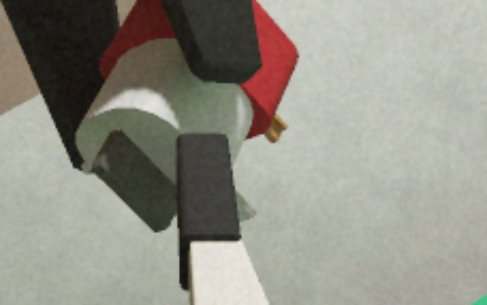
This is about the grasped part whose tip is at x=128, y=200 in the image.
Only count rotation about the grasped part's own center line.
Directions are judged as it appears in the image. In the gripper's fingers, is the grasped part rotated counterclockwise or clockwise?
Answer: clockwise
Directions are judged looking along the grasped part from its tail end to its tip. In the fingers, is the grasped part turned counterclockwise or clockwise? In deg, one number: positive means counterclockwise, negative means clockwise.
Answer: 11.2
